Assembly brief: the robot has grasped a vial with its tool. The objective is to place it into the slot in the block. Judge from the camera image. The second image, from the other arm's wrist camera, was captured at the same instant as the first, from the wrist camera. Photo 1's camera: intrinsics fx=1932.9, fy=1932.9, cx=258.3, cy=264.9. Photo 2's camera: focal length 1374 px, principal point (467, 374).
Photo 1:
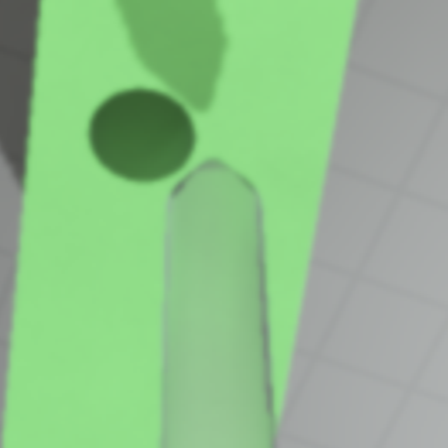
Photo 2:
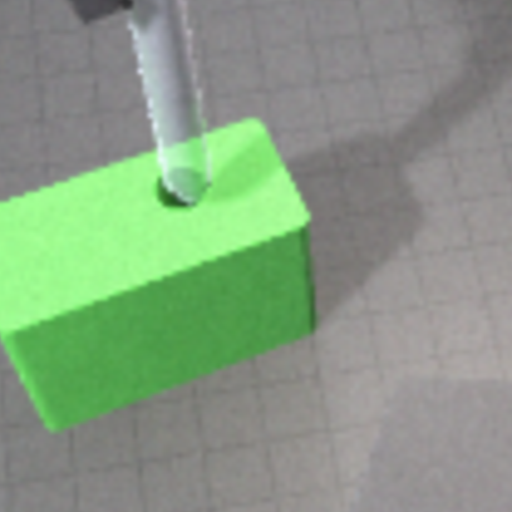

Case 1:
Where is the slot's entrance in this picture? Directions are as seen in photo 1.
(142, 135)

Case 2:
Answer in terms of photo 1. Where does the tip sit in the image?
(213, 166)

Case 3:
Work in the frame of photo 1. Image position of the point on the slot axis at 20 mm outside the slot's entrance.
(125, 249)

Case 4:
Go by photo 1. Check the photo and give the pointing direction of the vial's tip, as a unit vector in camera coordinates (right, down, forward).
[-0.03, -0.54, 0.84]

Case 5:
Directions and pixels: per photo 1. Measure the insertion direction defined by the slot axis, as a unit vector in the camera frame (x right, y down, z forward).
[0.02, -0.54, 0.84]

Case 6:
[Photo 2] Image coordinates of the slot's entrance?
(181, 188)

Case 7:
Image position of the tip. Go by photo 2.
(192, 200)

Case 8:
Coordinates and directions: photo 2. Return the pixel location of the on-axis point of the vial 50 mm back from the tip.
(159, 27)

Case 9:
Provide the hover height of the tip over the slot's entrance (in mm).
4.9 mm

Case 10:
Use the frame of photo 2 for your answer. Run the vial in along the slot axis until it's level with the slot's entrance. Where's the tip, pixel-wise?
(195, 214)

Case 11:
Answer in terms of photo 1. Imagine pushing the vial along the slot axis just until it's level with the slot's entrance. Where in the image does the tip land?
(215, 141)

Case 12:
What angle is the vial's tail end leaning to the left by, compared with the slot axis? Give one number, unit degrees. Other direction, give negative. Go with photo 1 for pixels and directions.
-3

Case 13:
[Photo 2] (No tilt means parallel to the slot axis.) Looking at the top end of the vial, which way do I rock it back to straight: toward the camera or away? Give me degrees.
Away from the camera, 3°

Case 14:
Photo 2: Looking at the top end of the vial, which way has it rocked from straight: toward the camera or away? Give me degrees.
Toward the camera, 3°
